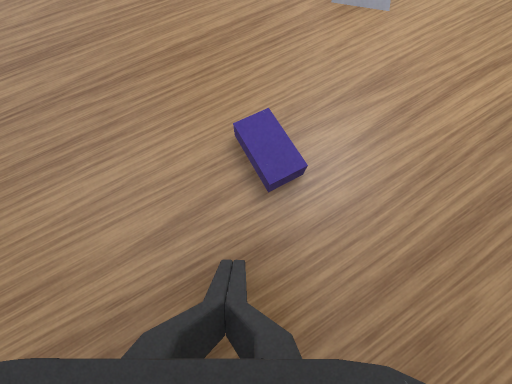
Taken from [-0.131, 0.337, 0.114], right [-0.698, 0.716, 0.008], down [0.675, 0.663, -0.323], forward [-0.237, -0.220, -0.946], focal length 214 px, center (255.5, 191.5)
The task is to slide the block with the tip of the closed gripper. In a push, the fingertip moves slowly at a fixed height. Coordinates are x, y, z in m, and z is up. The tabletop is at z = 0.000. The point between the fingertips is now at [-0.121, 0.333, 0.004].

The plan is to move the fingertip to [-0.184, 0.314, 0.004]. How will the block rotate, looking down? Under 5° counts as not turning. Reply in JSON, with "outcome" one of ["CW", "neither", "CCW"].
{"outcome": "CCW"}

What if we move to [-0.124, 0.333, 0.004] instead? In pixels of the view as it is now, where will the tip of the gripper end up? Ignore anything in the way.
[237, 270]

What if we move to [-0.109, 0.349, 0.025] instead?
[234, 336]

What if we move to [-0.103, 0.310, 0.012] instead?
[167, 267]
